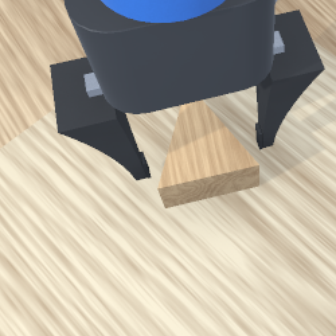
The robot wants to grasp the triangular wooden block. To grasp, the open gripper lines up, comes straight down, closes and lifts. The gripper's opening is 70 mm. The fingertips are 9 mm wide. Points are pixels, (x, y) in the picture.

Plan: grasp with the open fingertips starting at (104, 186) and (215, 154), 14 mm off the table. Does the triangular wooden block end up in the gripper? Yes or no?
No
